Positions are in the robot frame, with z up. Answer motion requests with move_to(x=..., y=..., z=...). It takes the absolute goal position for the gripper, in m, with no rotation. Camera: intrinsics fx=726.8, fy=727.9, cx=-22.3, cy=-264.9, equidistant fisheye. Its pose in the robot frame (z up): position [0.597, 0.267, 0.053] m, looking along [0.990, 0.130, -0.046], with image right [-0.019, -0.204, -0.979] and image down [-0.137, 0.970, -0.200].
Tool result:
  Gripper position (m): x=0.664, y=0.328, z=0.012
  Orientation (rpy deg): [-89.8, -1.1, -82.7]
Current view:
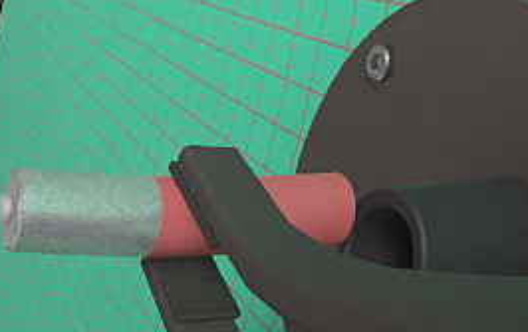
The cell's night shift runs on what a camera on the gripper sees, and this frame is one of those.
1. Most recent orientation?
[-89.8, -1.1, -82.7]

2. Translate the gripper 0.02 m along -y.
move_to(x=0.664, y=0.308, z=0.012)

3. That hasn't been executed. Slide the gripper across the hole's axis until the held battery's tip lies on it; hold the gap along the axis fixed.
move_to(x=0.653, y=0.327, z=0.012)
